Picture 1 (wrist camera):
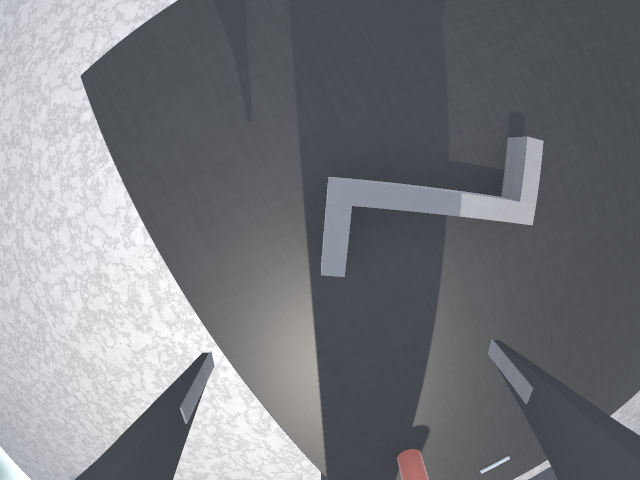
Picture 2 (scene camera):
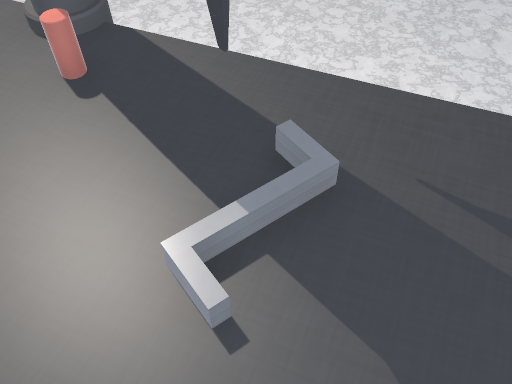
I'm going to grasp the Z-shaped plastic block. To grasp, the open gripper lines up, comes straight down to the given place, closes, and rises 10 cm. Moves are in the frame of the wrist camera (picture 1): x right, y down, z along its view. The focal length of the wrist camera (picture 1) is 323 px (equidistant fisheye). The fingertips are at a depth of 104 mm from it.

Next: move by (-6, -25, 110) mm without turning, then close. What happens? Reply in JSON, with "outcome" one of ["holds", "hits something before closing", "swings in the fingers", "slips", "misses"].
{"outcome": "holds"}

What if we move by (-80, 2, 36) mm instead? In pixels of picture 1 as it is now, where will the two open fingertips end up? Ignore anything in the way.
(99, 322) and (279, 333)
